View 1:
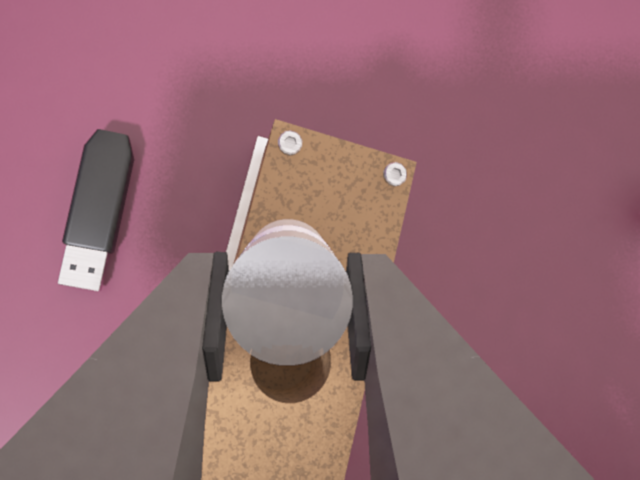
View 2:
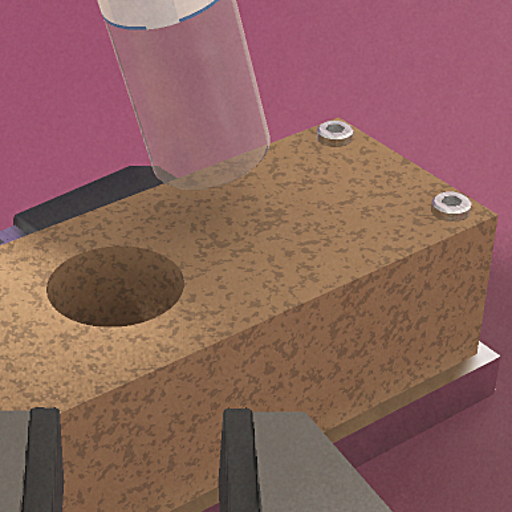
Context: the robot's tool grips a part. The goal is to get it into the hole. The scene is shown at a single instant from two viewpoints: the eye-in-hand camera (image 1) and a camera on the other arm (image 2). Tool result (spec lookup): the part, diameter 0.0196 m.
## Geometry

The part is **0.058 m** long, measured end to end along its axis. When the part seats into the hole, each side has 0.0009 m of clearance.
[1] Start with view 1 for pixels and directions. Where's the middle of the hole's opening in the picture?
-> (291, 361)
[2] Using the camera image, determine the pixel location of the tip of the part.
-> (287, 258)
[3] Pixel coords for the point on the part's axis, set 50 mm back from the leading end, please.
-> (287, 292)
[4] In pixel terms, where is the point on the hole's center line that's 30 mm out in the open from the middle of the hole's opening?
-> (310, 374)
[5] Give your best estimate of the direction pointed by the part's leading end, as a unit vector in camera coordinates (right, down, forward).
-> [-0.05, -0.08, 1.00]
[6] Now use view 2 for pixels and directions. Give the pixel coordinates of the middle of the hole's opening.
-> (115, 285)
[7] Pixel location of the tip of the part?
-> (212, 156)
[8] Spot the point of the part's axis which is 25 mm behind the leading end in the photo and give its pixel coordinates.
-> (172, 19)
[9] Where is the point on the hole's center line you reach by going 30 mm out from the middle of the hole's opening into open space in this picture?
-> (101, 110)
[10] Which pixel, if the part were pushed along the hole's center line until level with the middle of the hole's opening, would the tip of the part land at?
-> (213, 209)
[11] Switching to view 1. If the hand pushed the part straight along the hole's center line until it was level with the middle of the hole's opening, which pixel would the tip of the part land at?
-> (282, 261)
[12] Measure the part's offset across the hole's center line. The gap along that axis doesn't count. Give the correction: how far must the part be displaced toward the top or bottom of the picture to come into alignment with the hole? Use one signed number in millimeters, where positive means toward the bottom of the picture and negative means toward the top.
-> +26.0 mm
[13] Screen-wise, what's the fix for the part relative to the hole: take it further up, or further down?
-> Take it further down on the screen.
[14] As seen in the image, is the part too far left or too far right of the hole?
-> Too far left
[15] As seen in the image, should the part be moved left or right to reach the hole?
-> Right
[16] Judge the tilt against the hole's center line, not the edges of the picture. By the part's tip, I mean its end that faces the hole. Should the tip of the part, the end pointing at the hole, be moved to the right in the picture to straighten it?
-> No
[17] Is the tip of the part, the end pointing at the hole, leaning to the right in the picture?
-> Yes
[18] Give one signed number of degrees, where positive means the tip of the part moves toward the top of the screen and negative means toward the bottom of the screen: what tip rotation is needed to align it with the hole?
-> -11
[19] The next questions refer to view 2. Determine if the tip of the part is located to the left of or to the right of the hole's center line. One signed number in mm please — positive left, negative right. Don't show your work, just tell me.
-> -16.2
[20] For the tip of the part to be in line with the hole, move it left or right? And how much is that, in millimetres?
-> Left, 16.2 mm
